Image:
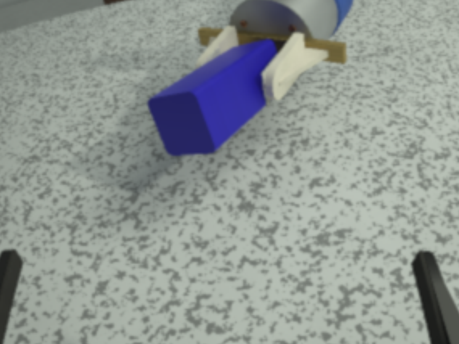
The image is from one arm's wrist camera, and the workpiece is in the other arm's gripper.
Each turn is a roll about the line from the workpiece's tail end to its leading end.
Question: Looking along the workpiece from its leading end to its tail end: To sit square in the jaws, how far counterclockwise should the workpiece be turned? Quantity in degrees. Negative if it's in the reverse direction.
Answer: -17.2
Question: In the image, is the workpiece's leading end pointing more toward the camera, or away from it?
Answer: toward
